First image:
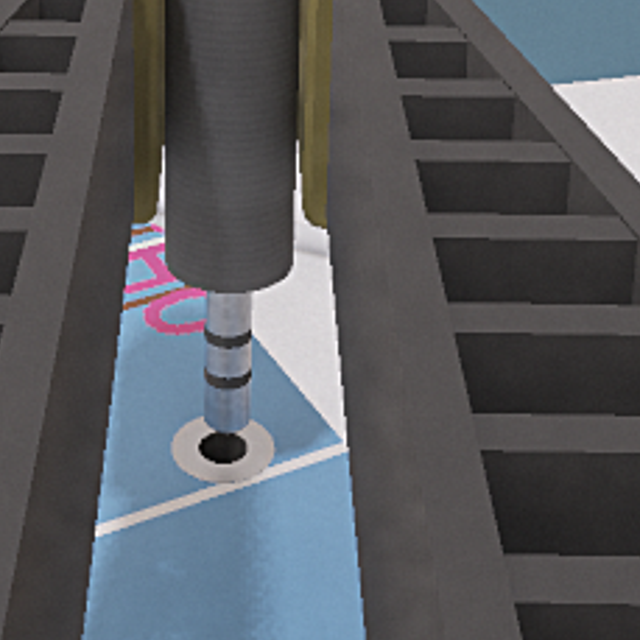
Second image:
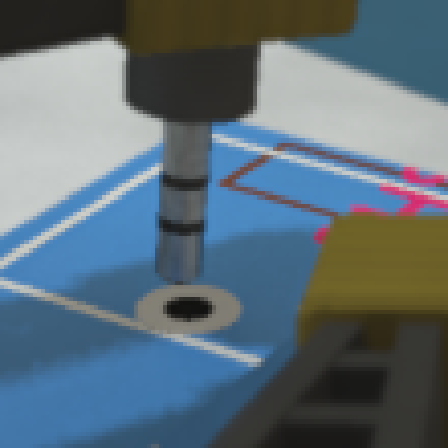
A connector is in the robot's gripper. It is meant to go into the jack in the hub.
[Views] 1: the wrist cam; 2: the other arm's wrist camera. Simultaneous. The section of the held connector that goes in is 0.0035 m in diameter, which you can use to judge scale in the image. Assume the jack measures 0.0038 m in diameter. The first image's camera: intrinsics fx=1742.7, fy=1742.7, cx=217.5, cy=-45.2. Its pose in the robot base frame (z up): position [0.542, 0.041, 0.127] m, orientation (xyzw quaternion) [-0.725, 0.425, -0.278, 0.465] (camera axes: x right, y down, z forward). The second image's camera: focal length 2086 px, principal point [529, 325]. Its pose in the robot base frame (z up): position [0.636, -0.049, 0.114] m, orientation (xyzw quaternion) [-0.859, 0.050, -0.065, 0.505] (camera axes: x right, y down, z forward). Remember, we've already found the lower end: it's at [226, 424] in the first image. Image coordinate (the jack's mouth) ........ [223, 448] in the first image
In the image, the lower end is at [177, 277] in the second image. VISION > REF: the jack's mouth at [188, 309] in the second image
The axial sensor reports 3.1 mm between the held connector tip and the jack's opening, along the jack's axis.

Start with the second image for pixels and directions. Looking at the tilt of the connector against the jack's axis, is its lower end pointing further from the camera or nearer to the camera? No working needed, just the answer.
nearer

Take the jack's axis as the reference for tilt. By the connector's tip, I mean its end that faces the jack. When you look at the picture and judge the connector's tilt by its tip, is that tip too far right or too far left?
The tip is too far left.

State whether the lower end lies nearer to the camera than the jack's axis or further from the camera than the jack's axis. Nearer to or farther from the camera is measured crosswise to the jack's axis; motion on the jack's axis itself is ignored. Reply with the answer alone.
nearer

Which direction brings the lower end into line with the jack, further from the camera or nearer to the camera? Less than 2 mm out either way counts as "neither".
neither
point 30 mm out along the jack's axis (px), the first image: [227, 108]
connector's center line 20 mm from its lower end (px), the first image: [230, 187]
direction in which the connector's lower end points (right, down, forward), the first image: [-0.01, 0.94, 0.33]
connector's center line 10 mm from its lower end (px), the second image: [186, 152]
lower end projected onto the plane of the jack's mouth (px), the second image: [178, 314]
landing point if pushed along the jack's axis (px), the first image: [226, 457]
